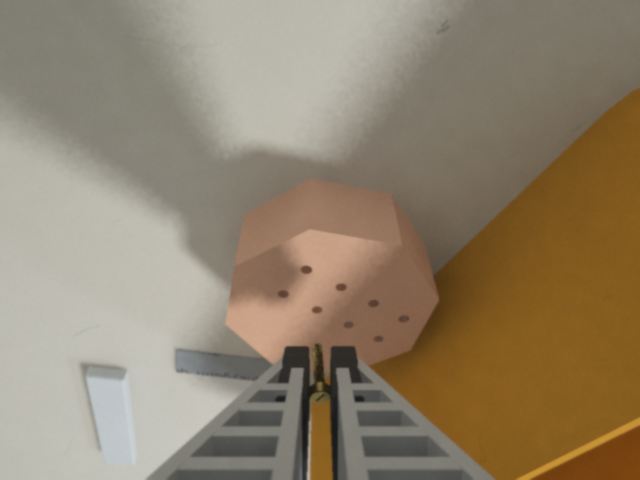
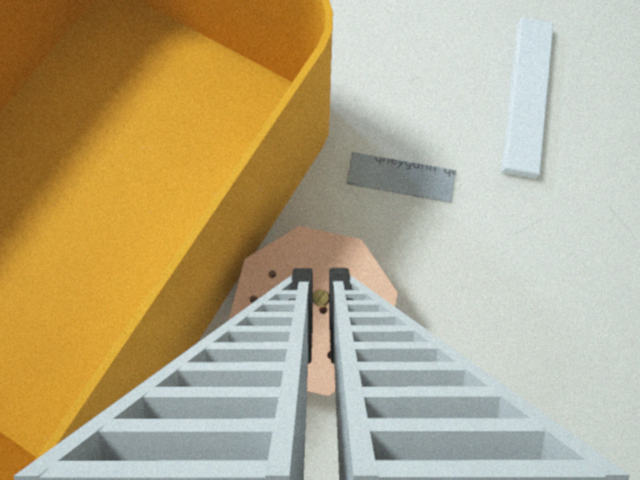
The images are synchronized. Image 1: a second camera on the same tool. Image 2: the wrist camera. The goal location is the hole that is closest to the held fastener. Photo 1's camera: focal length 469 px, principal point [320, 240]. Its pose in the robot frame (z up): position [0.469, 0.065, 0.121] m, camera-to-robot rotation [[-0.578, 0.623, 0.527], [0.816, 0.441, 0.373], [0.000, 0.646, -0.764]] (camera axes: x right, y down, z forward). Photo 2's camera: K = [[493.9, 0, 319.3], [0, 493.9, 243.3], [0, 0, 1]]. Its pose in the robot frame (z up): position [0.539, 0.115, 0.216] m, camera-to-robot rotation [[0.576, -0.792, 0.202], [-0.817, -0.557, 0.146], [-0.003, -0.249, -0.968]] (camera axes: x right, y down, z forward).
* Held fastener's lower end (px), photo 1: [317, 346]
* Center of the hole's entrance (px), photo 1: [317, 310]
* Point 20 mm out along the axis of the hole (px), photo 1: [316, 365]
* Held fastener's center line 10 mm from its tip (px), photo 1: [319, 376]
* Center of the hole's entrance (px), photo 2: [323, 309]
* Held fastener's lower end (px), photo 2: [323, 303]
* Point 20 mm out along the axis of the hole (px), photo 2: [323, 303]
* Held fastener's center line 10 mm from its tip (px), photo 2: [321, 300]
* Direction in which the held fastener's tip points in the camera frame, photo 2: [0.06, 0.25, 0.97]
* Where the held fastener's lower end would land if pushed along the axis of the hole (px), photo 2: [323, 308]
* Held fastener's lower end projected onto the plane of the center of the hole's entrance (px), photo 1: [317, 311]

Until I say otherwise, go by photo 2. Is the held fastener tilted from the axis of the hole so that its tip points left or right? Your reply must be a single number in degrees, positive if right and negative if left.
3

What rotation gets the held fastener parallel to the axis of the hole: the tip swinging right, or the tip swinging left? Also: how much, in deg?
Left, 3 deg

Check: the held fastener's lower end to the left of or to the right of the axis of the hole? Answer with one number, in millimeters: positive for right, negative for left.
-0.1

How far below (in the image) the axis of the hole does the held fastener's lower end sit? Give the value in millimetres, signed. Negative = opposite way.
-0.6
